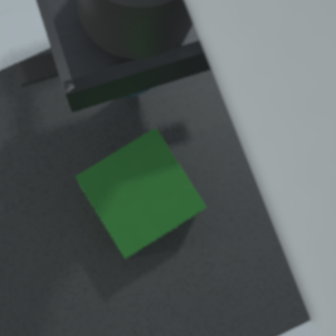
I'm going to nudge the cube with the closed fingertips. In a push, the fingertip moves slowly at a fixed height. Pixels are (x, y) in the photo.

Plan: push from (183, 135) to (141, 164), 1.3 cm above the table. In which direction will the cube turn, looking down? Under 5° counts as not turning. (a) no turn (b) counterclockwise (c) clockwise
b
